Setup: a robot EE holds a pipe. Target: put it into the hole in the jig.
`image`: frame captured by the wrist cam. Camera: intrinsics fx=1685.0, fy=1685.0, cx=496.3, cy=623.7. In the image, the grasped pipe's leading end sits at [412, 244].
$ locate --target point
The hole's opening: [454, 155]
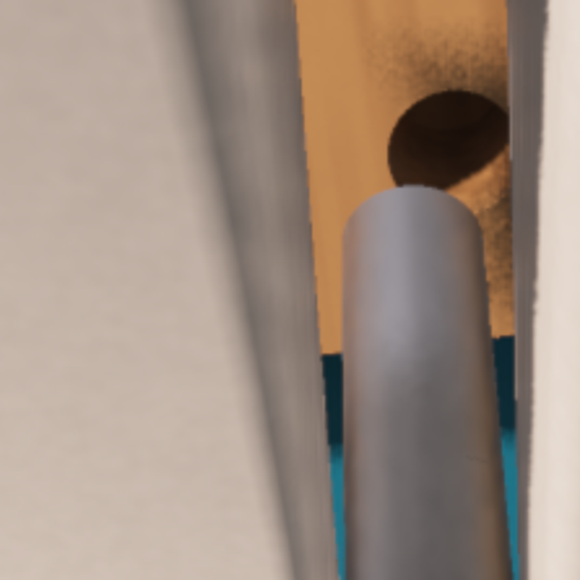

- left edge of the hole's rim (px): [387, 161]
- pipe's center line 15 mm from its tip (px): [420, 398]
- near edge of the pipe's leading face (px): [405, 186]
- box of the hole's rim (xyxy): [387, 90, 521, 217]
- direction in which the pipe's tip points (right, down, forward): [-0.06, -0.78, 0.62]
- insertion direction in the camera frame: [-0.07, -0.64, 0.77]
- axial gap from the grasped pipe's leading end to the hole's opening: 18 mm
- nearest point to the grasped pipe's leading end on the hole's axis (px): [467, 265]
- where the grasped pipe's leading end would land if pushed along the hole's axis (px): [405, 135]
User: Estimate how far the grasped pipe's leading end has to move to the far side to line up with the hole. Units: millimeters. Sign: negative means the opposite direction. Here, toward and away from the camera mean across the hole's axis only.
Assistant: 2
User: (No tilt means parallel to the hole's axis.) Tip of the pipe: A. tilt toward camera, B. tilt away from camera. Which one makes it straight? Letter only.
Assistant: B
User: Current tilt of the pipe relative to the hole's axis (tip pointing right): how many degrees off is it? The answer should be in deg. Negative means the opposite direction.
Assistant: 1
